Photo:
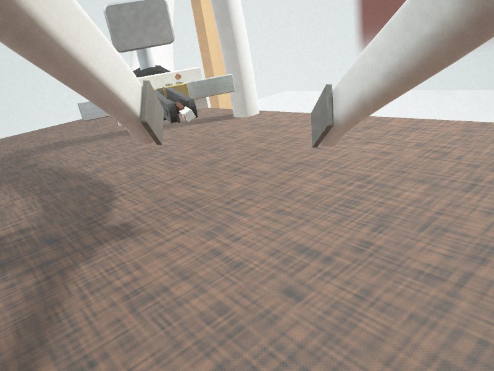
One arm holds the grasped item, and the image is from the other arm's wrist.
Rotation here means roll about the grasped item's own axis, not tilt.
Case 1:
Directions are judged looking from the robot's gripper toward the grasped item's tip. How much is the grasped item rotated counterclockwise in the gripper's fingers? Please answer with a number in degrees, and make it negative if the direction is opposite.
-22
